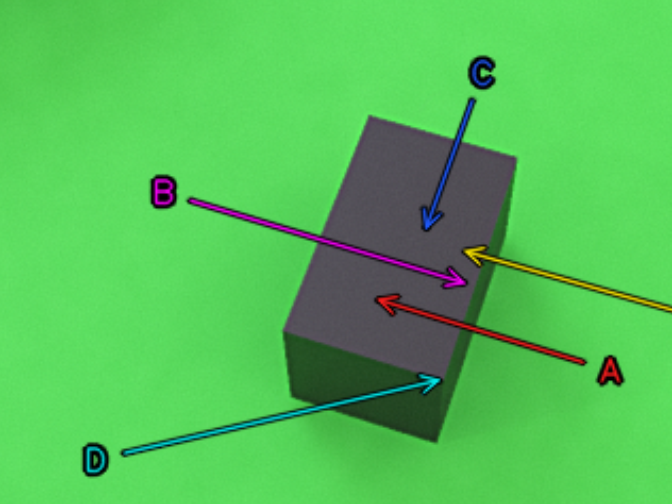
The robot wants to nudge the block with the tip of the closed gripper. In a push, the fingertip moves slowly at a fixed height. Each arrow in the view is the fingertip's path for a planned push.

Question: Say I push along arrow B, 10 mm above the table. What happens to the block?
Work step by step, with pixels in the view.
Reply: The push goes from (190, 200) to (463, 282).
In the view, it goes mostly right.
The center of mass is at (402, 278). Projected to the push's height, it's at (402, 292).
The push's line passes above the center of mass.
Pushing right, above the center of mass, turns it clockwise.
Answer: It slides, and turns clockwise by about 40° (seen from above).
